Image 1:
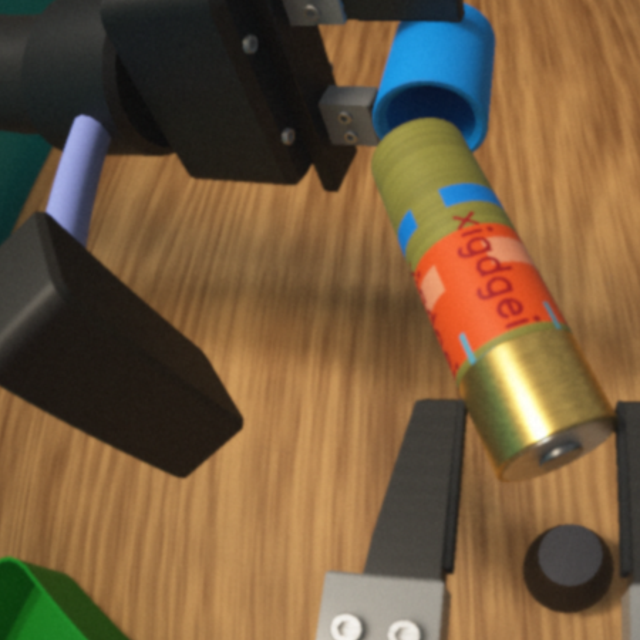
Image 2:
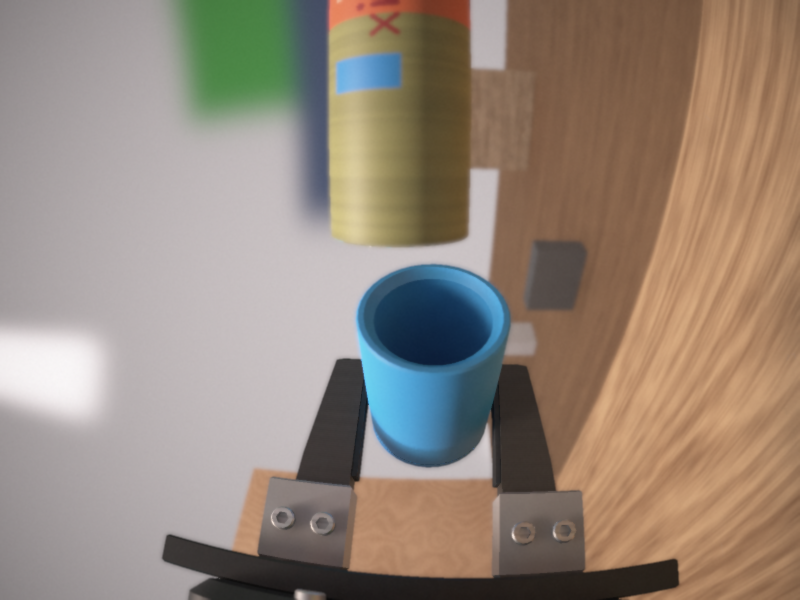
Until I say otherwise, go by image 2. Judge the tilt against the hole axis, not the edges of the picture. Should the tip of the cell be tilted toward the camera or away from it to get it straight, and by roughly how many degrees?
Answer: Away from the camera, 25°
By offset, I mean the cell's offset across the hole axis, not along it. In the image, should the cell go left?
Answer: No
